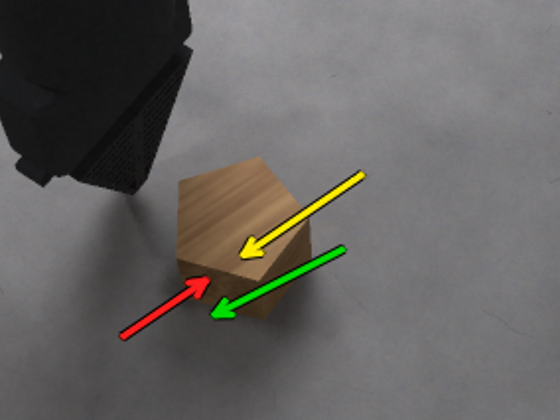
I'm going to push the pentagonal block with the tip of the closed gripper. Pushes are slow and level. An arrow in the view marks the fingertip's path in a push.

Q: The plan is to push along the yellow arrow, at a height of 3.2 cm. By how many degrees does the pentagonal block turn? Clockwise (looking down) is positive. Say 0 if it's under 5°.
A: 35
